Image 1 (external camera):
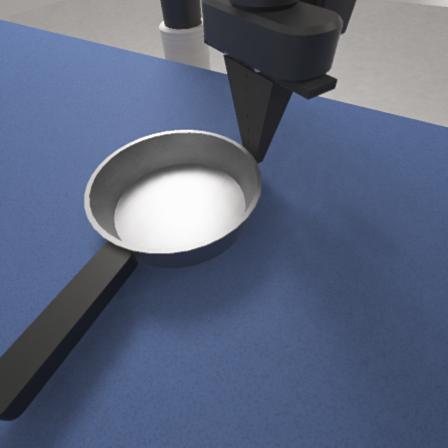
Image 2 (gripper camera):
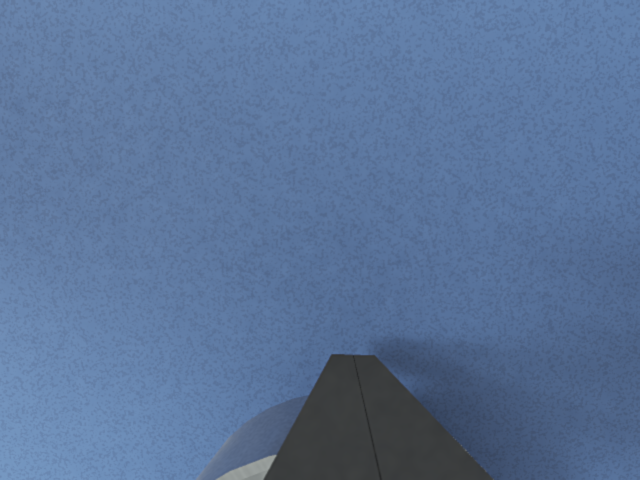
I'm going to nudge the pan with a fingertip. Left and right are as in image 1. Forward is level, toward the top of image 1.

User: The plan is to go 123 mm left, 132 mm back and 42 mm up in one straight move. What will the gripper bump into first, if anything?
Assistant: The pan
